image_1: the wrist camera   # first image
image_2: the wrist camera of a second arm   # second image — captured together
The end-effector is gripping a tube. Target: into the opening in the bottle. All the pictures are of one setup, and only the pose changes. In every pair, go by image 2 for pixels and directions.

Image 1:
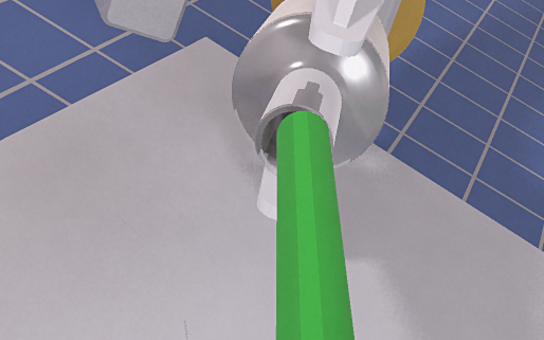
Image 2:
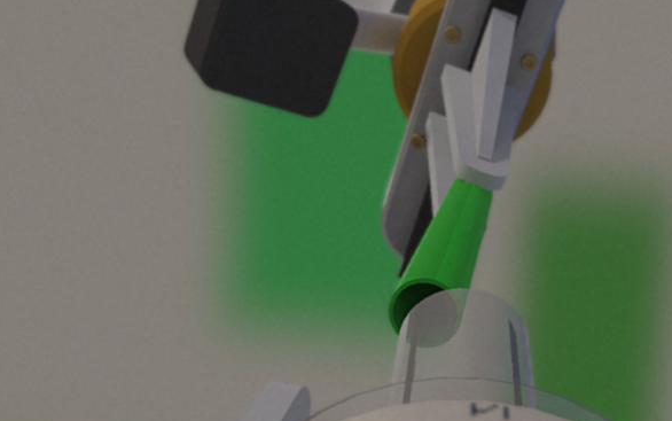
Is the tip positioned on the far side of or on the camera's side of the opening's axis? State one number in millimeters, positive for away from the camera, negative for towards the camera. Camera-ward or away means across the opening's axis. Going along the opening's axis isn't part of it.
1.1
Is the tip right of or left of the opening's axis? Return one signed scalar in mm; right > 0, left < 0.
-5.2
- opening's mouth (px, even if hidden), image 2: (463, 344)
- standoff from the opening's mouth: 9.0 mm

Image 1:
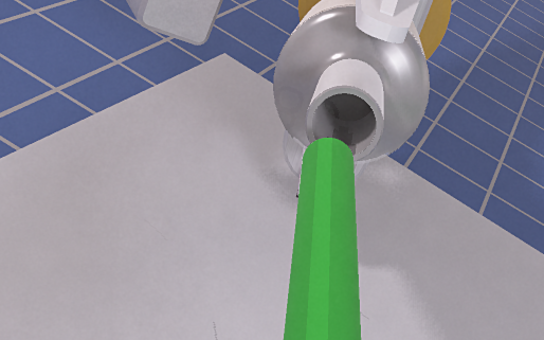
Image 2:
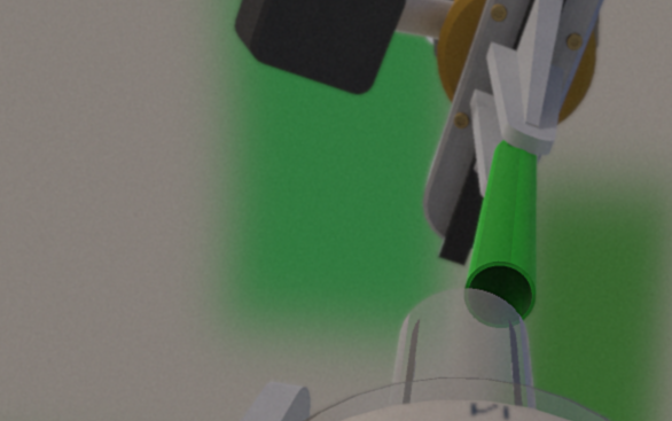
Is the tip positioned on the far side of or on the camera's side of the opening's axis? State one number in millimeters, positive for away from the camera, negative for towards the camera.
-0.4
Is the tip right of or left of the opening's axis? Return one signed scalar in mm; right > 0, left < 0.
4.8
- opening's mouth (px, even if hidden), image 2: (463, 344)
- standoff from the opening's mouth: 11.8 mm

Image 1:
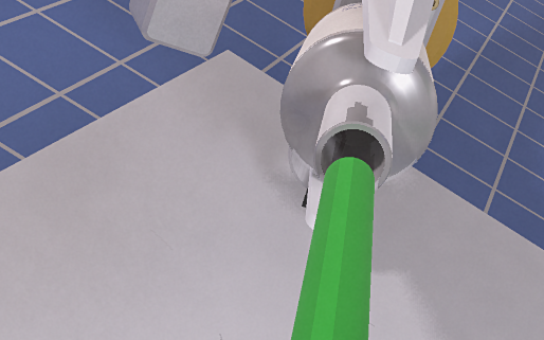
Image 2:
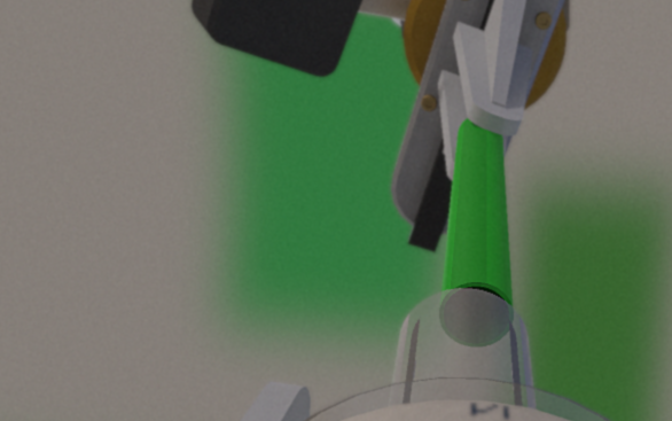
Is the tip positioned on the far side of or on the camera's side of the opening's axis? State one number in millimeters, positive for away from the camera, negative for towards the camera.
0.3
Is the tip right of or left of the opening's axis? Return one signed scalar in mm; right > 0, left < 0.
1.6
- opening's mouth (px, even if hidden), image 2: (463, 344)
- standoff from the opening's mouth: 7.9 mm
